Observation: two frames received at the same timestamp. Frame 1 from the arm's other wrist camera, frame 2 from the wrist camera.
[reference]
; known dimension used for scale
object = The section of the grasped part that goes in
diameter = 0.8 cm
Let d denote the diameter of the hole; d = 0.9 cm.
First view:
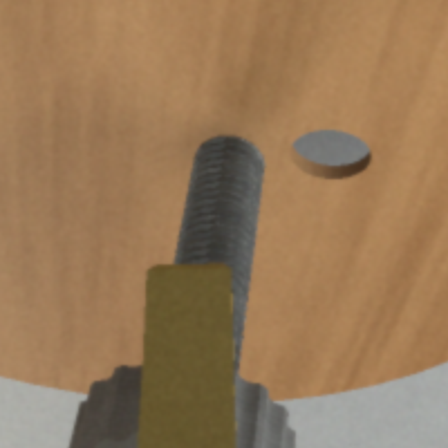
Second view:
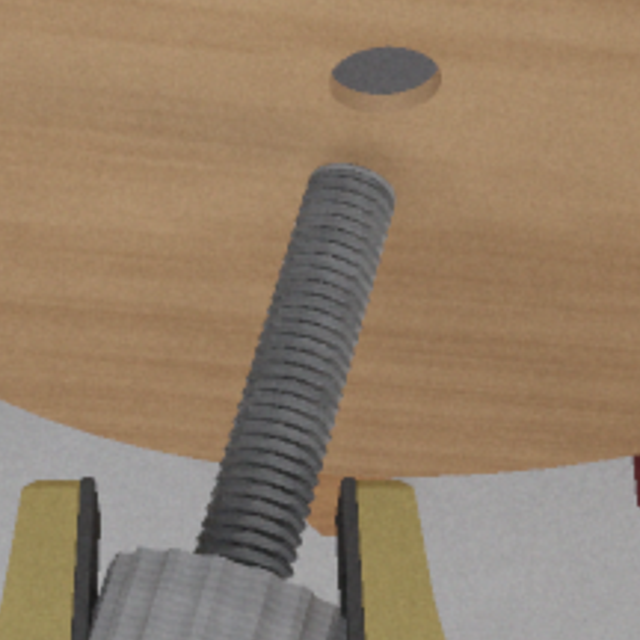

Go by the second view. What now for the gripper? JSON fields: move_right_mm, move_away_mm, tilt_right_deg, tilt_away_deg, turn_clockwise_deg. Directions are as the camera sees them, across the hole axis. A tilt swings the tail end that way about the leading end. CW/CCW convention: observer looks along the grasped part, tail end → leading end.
{"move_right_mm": 2.8, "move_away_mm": -10.6, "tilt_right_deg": 15, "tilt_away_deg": 2, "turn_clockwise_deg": 0}
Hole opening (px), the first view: [330, 155]
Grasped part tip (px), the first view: [229, 161]
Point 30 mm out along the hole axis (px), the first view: [309, 399]
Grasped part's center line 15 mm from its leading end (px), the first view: [214, 254]
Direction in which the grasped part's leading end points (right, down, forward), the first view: [0.12, -0.66, 0.74]
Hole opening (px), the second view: [384, 81]
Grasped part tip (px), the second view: [353, 188]
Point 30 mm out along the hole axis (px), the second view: [395, 427]
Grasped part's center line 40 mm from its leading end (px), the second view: [224, 626]
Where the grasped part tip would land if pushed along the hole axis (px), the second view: [352, 156]
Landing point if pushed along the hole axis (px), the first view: [232, 138]
